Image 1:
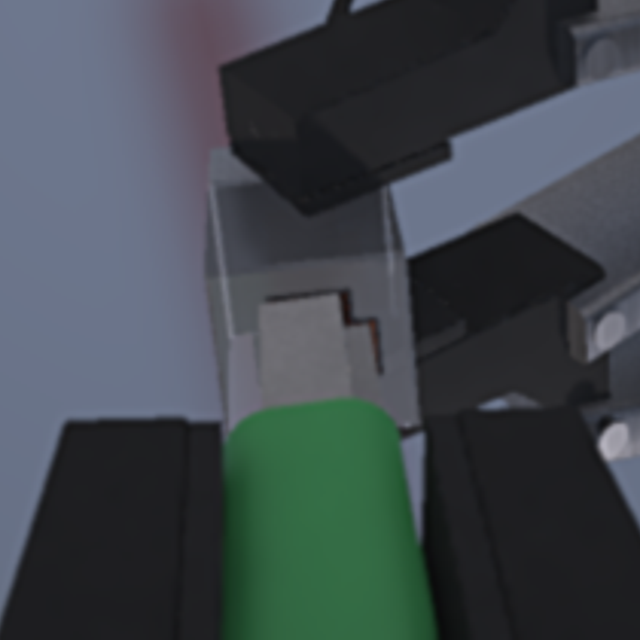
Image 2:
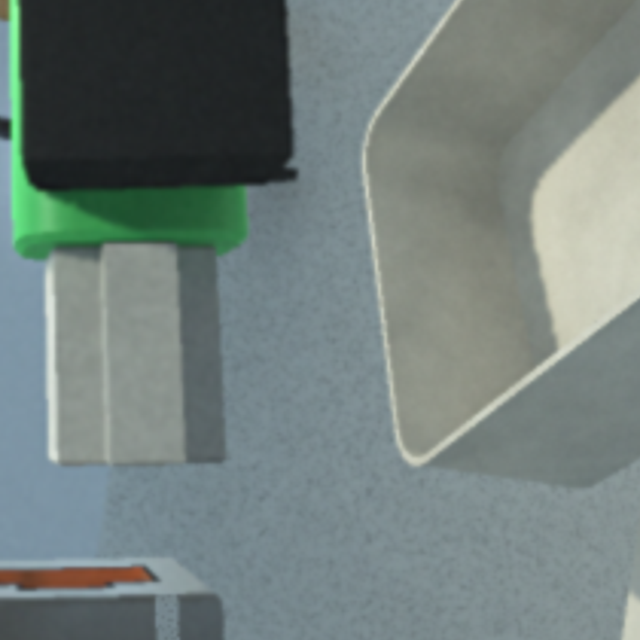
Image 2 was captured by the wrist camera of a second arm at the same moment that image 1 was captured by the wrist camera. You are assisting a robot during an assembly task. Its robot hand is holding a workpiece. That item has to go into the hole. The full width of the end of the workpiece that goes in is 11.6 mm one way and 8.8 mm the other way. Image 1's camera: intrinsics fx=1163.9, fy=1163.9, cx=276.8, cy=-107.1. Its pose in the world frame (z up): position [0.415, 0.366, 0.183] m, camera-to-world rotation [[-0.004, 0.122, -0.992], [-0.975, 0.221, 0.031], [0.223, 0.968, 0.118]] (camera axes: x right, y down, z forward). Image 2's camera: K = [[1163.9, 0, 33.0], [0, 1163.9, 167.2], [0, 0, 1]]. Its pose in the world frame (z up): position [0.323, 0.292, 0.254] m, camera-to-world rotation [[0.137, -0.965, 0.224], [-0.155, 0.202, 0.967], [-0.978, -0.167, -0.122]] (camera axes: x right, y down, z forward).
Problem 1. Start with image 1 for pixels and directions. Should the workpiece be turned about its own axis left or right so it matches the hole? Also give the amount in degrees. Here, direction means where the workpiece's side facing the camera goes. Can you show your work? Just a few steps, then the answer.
Across its tip, its midline runs from (256, 363) to (359, 349)
Matched to the hole, that would run from (255, 362) to (359, 350)
So it's rolled about 2° left
So: 2° right
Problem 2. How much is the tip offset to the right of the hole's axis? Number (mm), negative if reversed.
-0.7
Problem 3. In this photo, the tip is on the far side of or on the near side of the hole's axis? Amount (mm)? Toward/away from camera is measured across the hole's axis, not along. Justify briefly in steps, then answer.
Image 1: tip at (307, 356), hole at (314, 353)
Image 2: tip at (135, 462), hole at (60, 576)
Let g be the gap along the axis, d the offset away from image 1's camera, and s the offset to the right in image 1
s ≈ -0.7 mm
In image 1 it looks 0.2 mm out along the axis: 0.61 g + 0.79 d = 0.2
In image 2 it looks 7.5 mm out along the axis: 0.99 g - 0.13 s = 7.5
Solving: g = 7.5 mm, d = -5.5 mm
So: 5.5 mm to the near side
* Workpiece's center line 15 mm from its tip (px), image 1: (319, 492)
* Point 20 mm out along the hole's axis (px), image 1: (331, 526)
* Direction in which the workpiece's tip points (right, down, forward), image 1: [-0.03, -0.27, 0.96]
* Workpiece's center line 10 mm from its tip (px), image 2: (130, 319)
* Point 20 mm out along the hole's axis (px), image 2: (54, 284)
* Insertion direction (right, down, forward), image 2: [0.02, 0.98, -0.20]
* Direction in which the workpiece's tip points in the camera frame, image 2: [0.02, 0.98, -0.20]
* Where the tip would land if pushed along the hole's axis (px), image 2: (138, 573)
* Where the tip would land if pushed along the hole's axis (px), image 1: (303, 302)
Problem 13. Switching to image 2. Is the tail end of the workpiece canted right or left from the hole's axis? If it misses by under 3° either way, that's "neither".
neither
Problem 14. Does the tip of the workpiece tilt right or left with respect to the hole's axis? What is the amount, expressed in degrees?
0°
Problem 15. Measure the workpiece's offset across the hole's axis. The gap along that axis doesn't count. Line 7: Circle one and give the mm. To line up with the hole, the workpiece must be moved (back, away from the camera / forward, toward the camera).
Forward, toward the camera, 1.0 mm
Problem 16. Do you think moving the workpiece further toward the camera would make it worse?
No
